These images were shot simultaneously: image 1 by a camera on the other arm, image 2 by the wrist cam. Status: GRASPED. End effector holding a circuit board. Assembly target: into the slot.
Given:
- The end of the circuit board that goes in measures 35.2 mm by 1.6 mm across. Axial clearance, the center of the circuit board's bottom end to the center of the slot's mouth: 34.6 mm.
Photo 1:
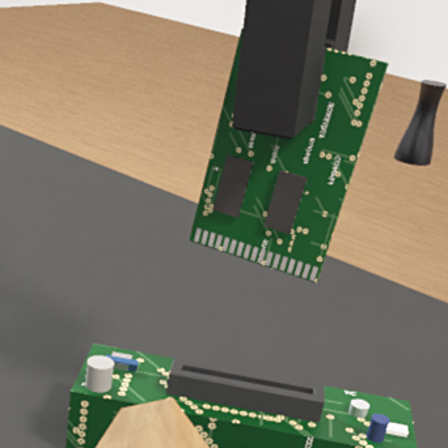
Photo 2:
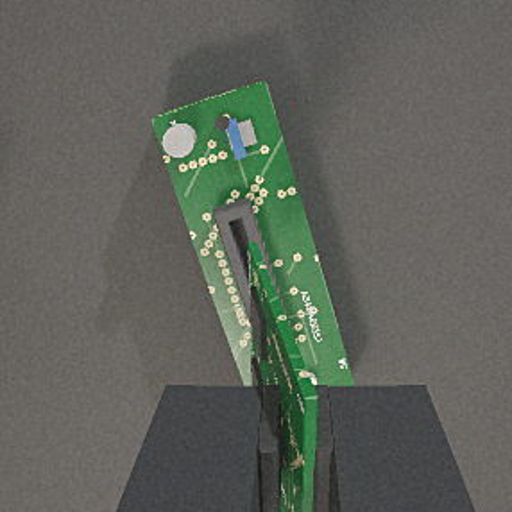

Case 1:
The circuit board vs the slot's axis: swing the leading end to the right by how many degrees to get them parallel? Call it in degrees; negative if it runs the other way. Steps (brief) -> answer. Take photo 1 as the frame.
Leading end at [251, 260]
30 mm back along its center line: [284, 144]
If it were straight, that would be at [274, 145]
The difference has a component of 9.9 px to the right
At about 4.2 px/mm, that's 9.9 / 4.2 = 2.4 mm
Its back end leans asin(2.4 / 30) = 5° that way, so its leading end points to the left
Final answer: 5

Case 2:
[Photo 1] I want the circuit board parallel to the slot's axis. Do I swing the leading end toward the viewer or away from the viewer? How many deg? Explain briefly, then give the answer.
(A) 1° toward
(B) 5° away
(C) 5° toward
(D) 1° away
If it were straight, the circuit board would be seen about 68° from end-on
It's seen about 73° from end-on
Its back end leans 73 - 68 = 5° away from the viewer, so its leading end points toward the viewer
Final answer: B

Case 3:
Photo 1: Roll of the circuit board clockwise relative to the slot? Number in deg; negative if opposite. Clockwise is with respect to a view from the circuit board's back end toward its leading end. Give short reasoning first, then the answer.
Across its leading end, its midline runs from [190, 240] to [316, 282]
Matched to the slot, that would run from [185, 244] to [318, 277]
So it's rolled about 16° clockwise
Final answer: 16
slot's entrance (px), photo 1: [247, 378]
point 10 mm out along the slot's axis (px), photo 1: [253, 347]
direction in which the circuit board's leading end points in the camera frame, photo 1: [-0.18, 0.86, 0.47]
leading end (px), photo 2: [253, 327]
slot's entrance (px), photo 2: [257, 289]
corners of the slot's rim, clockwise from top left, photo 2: [228, 222], [241, 218], [284, 351], [272, 354]
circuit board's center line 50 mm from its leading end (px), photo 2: [303, 499]
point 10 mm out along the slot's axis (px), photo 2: [258, 304]
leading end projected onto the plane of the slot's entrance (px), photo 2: [251, 270]
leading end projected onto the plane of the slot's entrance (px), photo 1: [228, 375]

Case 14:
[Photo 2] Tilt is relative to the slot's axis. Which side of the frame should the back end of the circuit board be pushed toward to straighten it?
Left

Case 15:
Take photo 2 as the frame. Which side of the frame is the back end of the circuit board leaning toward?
Right
